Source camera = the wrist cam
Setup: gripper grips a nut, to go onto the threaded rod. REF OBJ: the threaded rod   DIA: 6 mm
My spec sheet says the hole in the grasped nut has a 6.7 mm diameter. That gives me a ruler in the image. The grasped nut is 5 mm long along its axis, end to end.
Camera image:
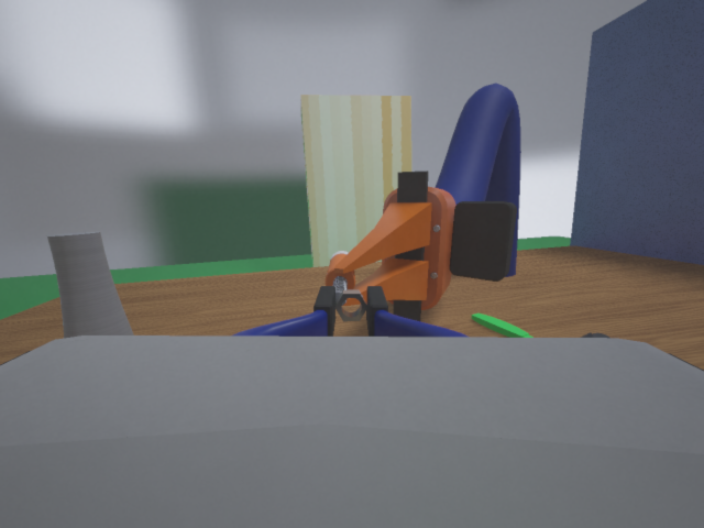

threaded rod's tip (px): x=338, y=299
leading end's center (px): x=350, y=303
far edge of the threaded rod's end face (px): x=338, y=306
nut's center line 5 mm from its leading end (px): x=351, y=307
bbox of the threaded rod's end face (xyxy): [330, 291, 346, 306]
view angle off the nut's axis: 17 degrees
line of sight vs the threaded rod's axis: 18 degrees
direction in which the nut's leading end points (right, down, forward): [-0.05, -0.15, 0.99]
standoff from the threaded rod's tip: 3.4 mm
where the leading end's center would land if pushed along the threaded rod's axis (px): x=350, y=300
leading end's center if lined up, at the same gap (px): x=338, y=302
